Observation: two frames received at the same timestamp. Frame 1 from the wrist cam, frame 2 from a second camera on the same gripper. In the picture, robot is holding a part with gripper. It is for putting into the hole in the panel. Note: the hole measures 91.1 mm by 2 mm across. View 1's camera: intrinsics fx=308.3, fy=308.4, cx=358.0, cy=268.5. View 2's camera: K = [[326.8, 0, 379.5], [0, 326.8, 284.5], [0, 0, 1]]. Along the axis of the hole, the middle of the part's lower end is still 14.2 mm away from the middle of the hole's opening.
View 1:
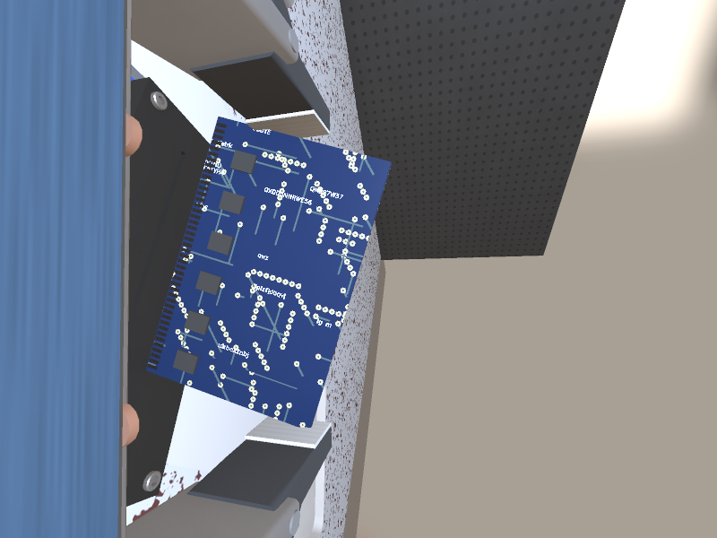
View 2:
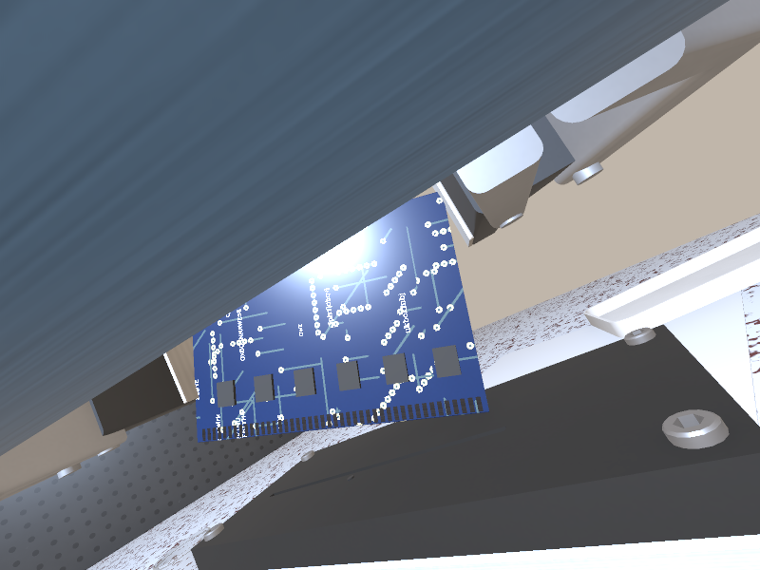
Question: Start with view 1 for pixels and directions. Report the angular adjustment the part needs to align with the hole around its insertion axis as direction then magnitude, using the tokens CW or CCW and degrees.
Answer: CW 19.8

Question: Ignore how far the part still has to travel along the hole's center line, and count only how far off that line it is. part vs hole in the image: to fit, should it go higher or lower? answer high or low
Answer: low

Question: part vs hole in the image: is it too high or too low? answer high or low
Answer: high

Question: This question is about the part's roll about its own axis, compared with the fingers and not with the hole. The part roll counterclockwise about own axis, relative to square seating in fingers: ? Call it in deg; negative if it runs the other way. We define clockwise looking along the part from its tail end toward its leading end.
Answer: 1.2

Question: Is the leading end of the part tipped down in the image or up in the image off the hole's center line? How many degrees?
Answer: Up, 18.7 degrees

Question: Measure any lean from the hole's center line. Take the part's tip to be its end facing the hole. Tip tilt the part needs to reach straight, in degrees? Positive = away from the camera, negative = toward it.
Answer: +4.4°
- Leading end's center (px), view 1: (182, 244)
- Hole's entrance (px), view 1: (151, 254)
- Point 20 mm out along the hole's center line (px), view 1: (199, 252)
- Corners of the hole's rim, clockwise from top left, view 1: (181, 154), (184, 157), (112, 384), (106, 384)
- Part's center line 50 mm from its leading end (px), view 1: (318, 288)
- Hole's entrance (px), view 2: (358, 470)
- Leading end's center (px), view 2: (327, 428)
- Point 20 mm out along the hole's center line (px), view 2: (327, 404)
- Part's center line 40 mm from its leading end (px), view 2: (310, 293)
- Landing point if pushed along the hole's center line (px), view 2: (349, 475)
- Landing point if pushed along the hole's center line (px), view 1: (148, 246)
